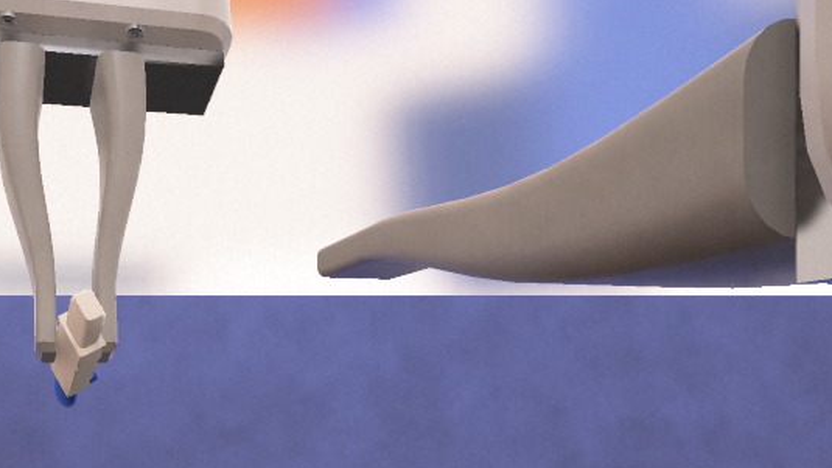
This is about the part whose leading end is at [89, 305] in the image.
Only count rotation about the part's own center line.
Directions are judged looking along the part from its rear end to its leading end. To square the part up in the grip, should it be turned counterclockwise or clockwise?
counterclockwise
